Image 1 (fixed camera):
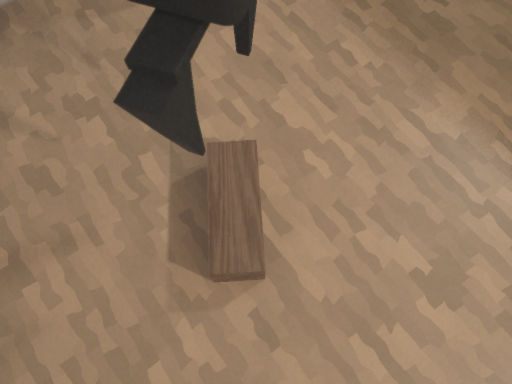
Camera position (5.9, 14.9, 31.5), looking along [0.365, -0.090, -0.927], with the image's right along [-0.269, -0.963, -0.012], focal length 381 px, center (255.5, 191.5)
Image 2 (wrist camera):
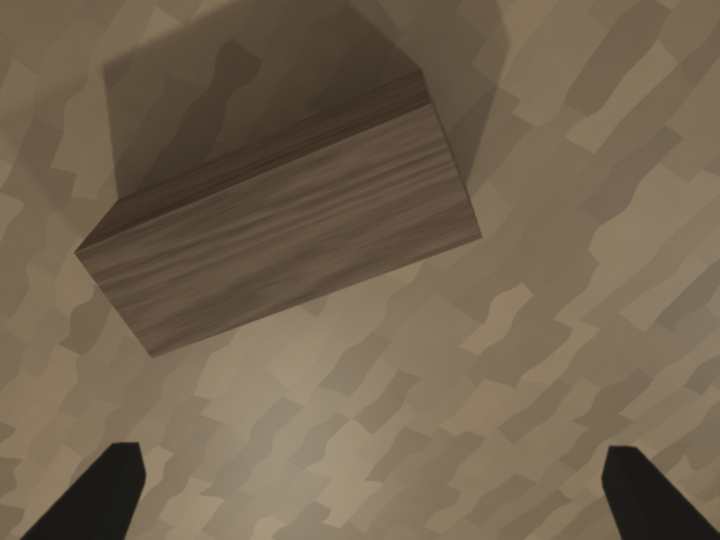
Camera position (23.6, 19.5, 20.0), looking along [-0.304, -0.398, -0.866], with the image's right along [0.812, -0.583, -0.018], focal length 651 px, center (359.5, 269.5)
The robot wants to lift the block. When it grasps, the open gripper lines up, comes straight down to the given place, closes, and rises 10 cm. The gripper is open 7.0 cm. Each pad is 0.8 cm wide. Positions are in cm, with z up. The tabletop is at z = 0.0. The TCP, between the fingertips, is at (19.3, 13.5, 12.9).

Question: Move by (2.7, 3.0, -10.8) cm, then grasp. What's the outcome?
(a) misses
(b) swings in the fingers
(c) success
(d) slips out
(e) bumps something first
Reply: a
